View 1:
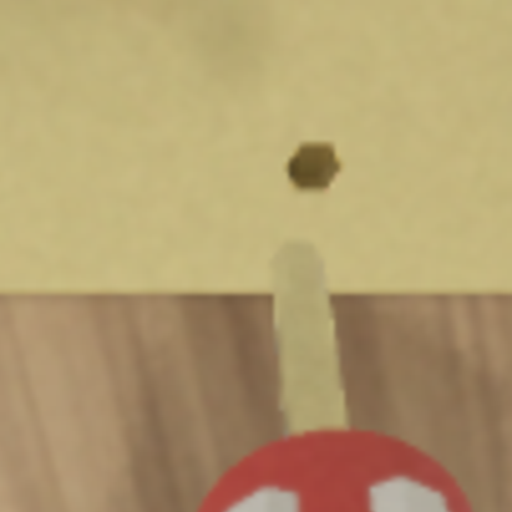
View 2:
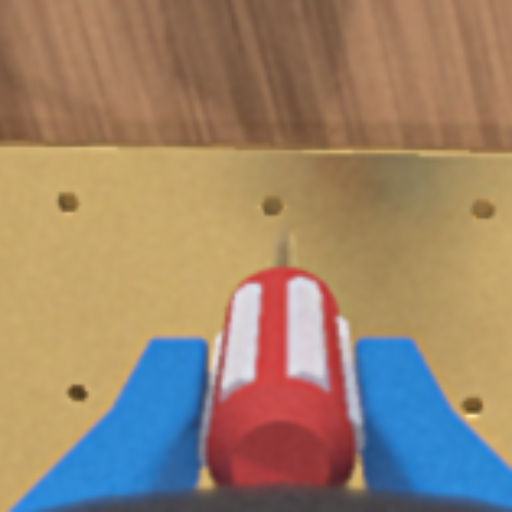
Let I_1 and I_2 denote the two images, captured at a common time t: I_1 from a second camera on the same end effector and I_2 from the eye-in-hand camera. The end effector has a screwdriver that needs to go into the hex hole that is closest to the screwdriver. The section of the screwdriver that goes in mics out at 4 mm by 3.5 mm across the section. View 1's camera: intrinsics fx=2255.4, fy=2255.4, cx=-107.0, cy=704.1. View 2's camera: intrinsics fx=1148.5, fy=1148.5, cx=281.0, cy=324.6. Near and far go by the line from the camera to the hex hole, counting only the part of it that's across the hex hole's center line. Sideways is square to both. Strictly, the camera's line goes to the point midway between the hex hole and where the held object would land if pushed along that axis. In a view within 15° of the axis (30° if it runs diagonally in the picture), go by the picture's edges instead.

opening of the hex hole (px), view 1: (314, 169)
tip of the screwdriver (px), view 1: (296, 261)
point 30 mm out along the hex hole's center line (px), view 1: (365, 333)
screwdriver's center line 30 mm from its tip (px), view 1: (317, 438)
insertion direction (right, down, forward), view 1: [0.03, -0.58, 0.81]
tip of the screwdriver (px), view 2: (284, 238)
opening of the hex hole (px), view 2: (272, 207)
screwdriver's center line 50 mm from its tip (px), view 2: (282, 331)
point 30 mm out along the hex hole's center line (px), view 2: (256, 238)
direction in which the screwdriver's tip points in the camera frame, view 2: [0.01, -0.33, 0.94]
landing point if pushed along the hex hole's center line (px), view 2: (292, 216)
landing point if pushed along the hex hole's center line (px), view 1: (265, 149)

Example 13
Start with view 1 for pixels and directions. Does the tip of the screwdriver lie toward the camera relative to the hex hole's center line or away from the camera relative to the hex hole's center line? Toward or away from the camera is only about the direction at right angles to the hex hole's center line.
toward

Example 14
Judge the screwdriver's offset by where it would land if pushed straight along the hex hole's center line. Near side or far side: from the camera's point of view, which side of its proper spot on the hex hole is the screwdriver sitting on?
Near side

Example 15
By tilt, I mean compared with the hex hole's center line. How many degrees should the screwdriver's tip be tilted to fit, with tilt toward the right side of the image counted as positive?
-3°

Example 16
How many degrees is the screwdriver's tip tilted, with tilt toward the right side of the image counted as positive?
3°

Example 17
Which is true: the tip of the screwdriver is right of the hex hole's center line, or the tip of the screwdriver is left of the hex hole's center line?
left

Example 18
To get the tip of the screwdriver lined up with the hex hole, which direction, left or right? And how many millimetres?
right, 3.2 mm

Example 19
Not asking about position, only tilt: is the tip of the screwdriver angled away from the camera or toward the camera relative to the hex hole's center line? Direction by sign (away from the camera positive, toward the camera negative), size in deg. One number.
4

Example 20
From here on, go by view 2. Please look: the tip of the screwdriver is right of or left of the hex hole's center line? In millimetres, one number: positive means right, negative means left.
4.1

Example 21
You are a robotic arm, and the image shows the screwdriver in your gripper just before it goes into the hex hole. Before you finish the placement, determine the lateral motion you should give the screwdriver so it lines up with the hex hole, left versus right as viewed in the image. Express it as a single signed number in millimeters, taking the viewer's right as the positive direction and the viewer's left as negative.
-4.1 mm
